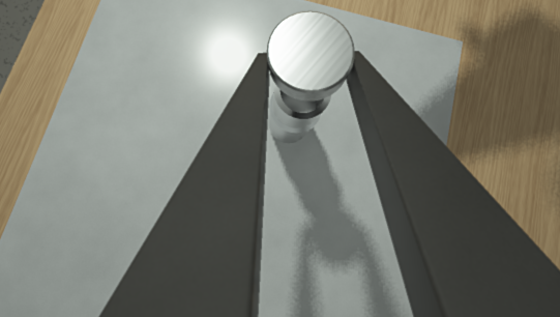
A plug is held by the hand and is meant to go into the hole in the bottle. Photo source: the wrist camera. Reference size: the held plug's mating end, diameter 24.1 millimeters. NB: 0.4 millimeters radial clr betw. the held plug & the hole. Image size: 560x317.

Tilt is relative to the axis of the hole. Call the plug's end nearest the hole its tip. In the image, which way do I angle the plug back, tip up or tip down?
Tip up
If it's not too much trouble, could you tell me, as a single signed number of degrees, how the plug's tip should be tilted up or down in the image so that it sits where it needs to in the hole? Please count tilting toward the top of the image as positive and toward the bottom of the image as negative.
+3°
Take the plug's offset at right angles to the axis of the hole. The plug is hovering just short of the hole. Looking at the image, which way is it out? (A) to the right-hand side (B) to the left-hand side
B
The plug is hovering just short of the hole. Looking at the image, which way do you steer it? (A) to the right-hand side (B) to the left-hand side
A
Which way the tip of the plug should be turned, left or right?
It should be turned to the left.
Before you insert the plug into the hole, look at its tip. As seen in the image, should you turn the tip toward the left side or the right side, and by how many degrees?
The left side, 3 degrees
